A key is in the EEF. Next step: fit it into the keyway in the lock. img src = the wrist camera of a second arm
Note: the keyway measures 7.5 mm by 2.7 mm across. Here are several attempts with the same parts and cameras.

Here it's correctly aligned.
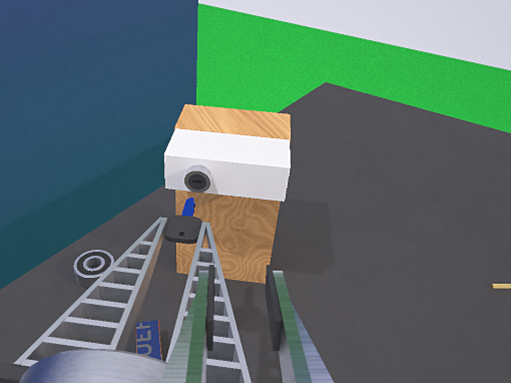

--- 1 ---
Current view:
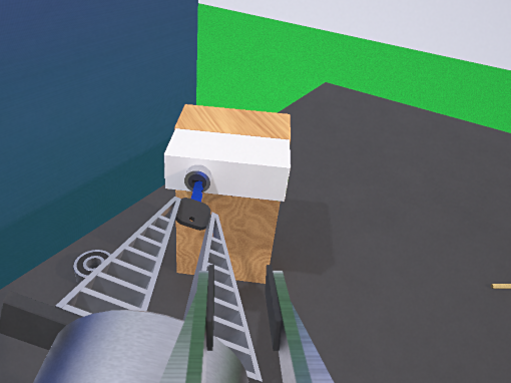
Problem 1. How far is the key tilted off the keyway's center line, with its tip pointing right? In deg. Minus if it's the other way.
-2

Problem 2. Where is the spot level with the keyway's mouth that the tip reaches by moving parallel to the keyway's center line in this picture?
(200, 182)
